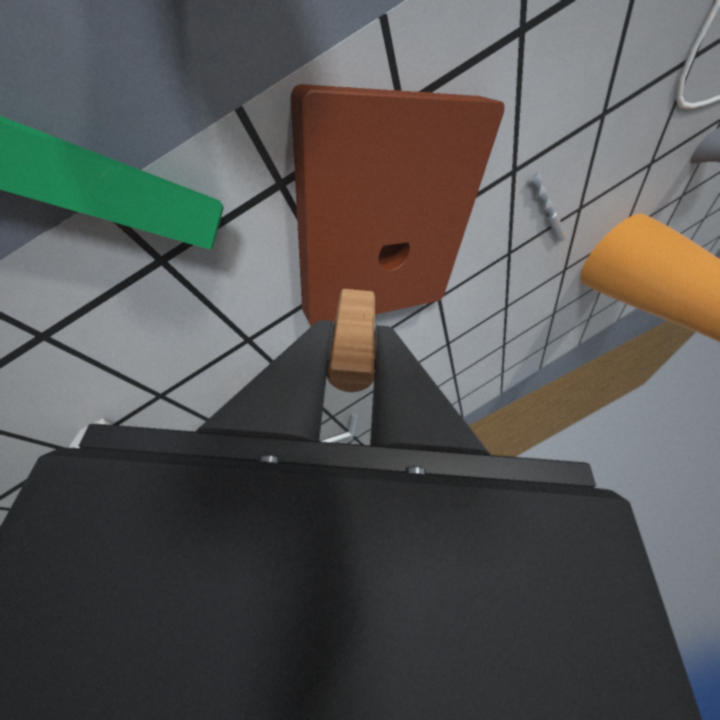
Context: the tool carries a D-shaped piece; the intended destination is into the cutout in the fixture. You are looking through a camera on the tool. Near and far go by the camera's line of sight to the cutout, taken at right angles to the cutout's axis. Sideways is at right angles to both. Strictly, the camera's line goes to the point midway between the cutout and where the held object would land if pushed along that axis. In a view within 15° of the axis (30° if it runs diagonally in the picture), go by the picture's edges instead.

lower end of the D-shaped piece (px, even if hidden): (357, 298)
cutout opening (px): (394, 254)
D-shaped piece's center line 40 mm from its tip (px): (350, 373)
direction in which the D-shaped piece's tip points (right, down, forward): [0.04, -0.70, 0.71]
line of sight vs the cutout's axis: 42°
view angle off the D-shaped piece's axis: 34°
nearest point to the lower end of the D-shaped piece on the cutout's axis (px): (413, 272)
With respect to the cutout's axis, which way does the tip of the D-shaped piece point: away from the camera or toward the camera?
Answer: away
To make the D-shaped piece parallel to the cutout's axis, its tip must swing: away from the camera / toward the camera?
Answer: toward
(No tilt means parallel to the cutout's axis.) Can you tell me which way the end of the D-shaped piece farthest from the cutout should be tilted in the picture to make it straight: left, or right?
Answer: Right
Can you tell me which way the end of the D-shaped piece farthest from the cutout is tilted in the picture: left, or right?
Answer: Left
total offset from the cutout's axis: 2.52 cm
